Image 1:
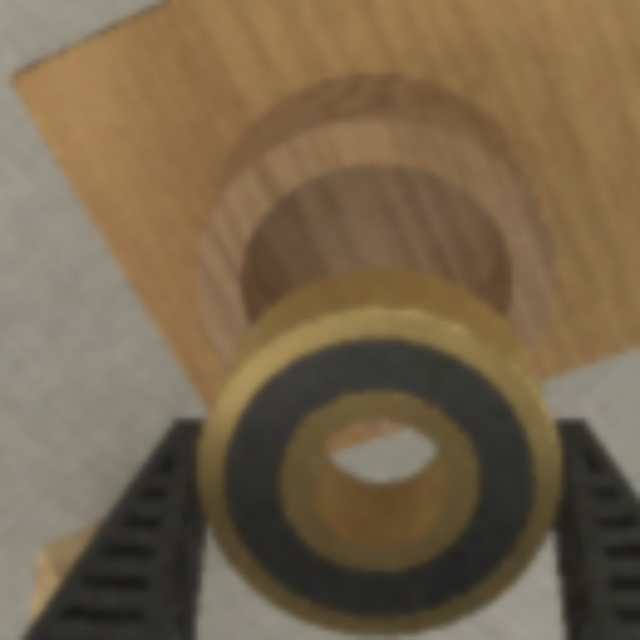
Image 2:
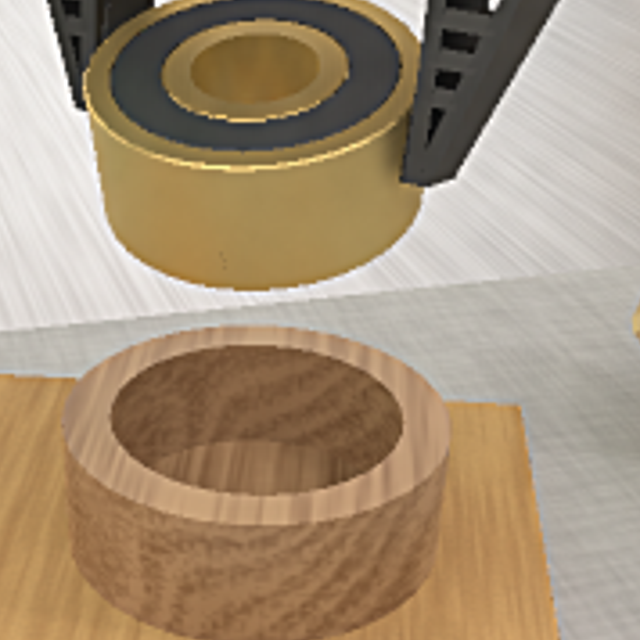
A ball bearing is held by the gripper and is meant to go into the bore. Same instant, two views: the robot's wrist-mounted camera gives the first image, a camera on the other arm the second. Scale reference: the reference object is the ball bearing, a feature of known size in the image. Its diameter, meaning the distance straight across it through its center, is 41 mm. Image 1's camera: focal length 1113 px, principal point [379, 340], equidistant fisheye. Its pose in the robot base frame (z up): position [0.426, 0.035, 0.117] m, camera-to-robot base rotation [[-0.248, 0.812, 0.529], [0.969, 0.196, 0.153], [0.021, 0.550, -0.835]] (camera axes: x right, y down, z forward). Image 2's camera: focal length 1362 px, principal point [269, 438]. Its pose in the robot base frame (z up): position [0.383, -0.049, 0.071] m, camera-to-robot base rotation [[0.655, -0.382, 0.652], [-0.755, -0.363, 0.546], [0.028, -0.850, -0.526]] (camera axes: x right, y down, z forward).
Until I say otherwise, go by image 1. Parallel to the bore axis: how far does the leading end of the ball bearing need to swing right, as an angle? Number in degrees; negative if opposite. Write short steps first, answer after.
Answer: Leading end at [381, 425]
10 mm back along its center line: [380, 458]
If it were straight, that would be at [383, 477]
The difference has a component of 2.6 px left
At about 8.5 px/mm, that's 2.6 / 8.5 = 0.3 mm
Its rear end leans asin(0.3 / 10) = 2° that way, so its leading end points right
=> -2

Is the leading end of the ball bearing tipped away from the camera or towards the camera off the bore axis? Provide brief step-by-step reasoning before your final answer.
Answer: If it were straight, the ball bearing would be seen about 38° from end-on
It's seen about 23° from end-on
Its rear end leans 38 - 23 = 15° towards the camera, so its leading end points away from the camera
=> Away
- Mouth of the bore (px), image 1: [376, 288]
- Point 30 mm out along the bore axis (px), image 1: [381, 408]
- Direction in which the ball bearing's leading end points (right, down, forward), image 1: [0.02, -0.32, 0.95]
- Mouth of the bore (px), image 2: [257, 413]
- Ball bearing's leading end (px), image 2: [263, 187]
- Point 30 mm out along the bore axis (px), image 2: [262, 214]
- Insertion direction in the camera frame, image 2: [-0.03, 0.85, 0.53]
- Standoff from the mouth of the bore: 33.6 mm
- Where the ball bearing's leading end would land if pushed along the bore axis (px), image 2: [257, 413]
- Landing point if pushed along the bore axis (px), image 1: [376, 288]

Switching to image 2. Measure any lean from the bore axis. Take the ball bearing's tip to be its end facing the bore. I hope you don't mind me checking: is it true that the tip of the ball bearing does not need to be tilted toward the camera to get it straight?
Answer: No
